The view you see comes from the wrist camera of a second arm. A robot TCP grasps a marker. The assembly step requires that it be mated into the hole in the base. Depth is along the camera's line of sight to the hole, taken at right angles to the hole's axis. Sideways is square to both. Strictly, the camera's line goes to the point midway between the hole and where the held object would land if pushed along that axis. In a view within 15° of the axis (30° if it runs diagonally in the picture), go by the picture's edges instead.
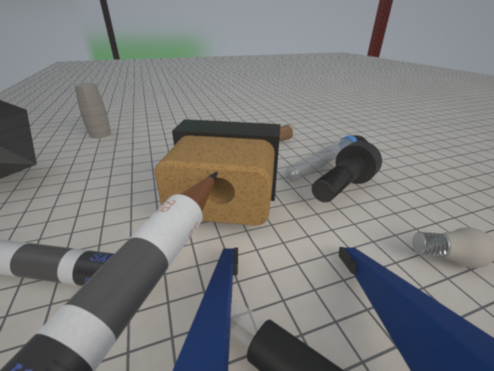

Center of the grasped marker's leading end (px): (216, 172)
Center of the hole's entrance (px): (219, 191)
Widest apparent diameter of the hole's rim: 32 px
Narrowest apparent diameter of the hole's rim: 26 px
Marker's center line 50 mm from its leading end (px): (158, 242)
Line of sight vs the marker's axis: 38 degrees
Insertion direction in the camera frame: [0.13, -0.53, 0.84]
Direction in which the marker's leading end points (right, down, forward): [0.31, -0.51, 0.80]
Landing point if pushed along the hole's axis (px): (217, 171)
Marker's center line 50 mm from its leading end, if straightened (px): (182, 245)
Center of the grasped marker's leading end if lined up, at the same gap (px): (218, 193)
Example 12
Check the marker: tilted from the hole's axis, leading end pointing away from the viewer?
No
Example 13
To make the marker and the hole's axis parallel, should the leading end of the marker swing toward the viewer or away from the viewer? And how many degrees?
Away, 4 degrees
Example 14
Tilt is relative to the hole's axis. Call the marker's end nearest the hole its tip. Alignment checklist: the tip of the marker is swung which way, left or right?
right
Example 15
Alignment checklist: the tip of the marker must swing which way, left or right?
left
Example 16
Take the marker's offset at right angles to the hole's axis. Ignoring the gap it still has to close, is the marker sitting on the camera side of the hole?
Yes
